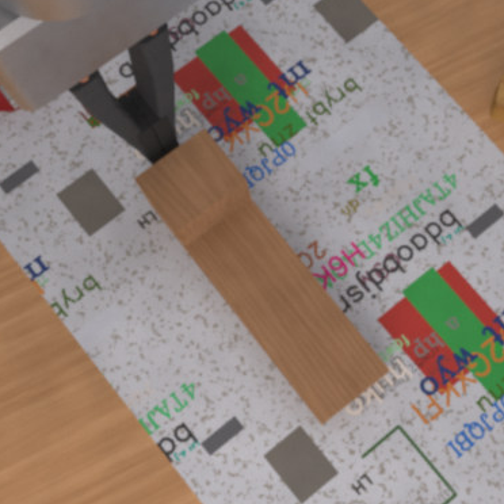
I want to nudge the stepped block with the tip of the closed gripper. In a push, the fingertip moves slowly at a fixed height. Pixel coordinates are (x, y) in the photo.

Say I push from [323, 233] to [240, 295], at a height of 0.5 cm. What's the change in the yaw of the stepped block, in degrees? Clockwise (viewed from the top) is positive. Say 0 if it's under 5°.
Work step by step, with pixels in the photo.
In the photo, it goes mostly left.
The center of mass is at [244, 255]. Projected to the push's height, it's at [245, 259].
The push's line passes below the center of mass.
Pushing left, below the center of mass, turns it clockwise.
Answer: 32
